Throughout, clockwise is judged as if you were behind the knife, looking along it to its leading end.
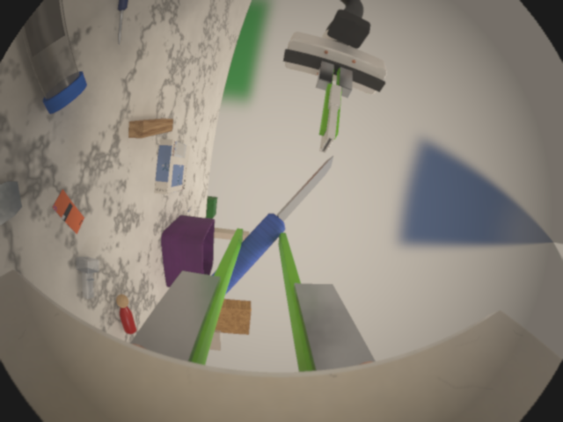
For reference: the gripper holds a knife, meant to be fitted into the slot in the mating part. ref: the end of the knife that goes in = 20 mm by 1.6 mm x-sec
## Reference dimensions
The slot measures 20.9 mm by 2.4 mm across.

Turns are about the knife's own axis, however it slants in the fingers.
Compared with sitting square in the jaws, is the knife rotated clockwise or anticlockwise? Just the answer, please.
anticlockwise

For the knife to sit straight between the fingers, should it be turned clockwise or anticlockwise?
clockwise
